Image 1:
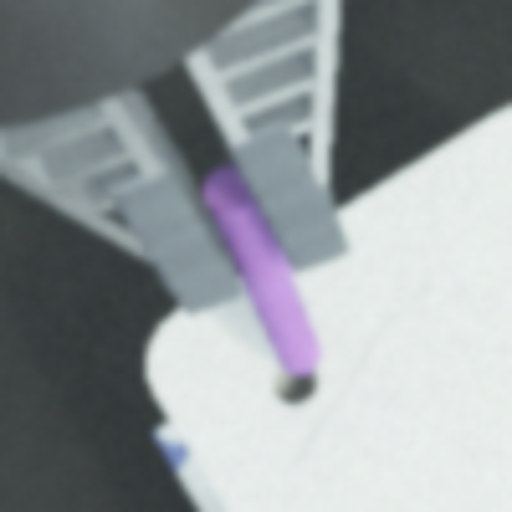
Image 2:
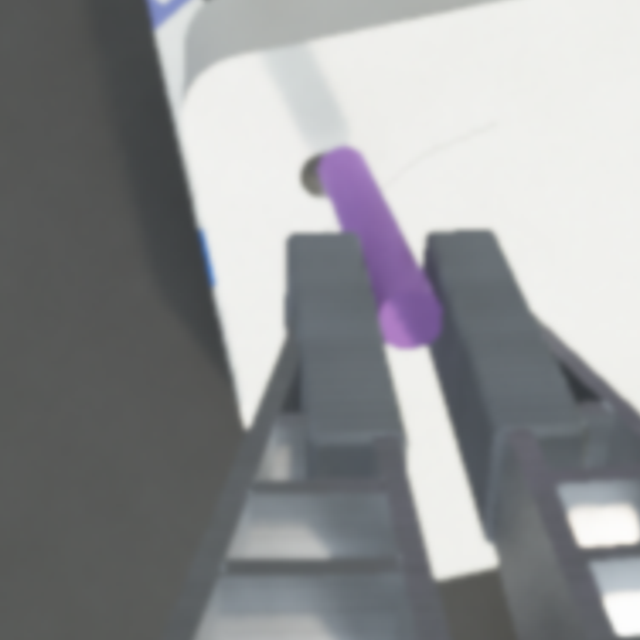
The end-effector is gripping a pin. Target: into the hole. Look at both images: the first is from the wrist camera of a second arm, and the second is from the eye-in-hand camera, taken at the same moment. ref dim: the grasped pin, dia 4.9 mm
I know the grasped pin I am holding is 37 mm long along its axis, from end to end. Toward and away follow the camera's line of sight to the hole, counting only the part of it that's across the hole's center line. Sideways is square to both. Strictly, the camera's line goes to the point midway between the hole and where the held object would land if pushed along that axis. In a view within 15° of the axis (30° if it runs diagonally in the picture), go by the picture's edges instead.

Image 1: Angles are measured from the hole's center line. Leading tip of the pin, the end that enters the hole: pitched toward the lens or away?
Toward the lens
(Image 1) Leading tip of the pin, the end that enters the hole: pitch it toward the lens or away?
Away
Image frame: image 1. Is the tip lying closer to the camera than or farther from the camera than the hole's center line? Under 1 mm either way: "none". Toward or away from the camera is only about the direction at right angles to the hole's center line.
Farther
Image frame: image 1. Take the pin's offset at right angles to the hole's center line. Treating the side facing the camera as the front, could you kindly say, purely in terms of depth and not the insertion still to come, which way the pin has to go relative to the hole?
Toward the front
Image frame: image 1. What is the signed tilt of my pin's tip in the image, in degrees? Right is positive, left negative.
-2°
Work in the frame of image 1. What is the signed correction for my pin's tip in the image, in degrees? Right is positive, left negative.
2°
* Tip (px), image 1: [299, 353]
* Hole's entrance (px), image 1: [295, 383]
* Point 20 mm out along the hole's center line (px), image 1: [256, 310]
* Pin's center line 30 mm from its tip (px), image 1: [243, 223]
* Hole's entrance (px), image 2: [324, 176]
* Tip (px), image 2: [343, 169]
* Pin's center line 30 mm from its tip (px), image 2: [394, 285]
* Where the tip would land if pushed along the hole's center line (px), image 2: [340, 159]
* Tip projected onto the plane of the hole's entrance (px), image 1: [304, 362]
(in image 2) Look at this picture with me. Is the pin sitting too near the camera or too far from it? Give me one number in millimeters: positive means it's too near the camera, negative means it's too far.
+1.2 mm
